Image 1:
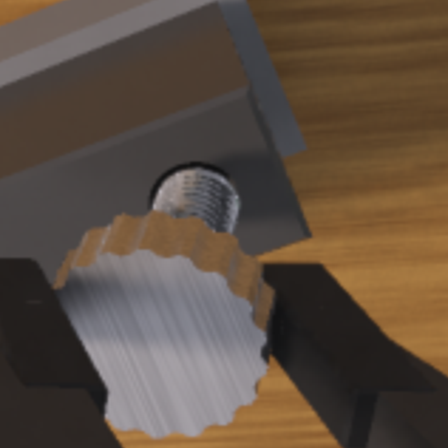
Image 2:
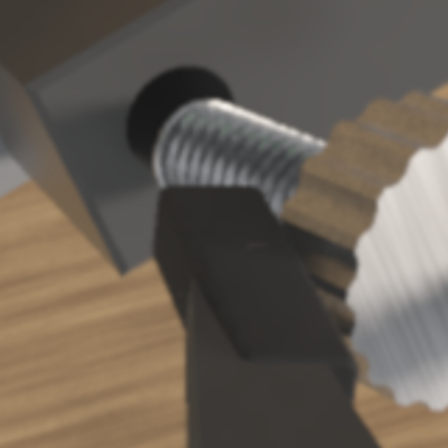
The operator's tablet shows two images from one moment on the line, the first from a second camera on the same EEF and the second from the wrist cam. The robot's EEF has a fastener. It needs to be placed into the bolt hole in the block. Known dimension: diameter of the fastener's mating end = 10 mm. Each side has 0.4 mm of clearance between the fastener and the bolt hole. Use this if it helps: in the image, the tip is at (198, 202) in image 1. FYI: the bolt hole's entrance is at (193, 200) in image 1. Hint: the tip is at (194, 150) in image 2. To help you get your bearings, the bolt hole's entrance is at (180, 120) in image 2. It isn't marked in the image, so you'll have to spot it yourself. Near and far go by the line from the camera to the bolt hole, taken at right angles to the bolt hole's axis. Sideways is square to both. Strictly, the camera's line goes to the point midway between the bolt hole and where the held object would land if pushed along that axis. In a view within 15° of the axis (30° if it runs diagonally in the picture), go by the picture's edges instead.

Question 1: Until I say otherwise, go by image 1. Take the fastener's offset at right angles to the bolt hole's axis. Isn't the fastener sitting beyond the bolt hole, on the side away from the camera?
No
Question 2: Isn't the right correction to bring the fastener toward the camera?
No
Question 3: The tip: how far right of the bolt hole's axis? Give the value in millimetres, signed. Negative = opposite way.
0.6
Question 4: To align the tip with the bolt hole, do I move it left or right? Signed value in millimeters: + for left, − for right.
0.6
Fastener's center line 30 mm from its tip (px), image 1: (157, 326)
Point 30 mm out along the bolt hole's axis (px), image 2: (329, 250)
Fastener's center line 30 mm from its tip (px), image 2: (429, 250)
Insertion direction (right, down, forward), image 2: [-0.20, -0.34, 0.92]
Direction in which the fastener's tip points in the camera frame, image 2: [-0.43, -0.25, 0.87]
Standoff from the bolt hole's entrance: 3.5 mm
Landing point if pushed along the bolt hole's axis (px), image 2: (179, 136)
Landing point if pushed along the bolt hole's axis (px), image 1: (195, 189)
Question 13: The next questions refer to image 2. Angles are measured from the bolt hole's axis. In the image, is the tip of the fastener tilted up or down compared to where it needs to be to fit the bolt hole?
down
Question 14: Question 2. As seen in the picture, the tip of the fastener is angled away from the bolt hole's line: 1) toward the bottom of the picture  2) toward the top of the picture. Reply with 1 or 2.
1
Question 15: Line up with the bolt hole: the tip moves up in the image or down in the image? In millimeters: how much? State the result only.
Up, 1.2 mm
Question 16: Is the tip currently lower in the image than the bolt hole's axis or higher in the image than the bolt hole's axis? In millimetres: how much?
Lower, 1.2 mm
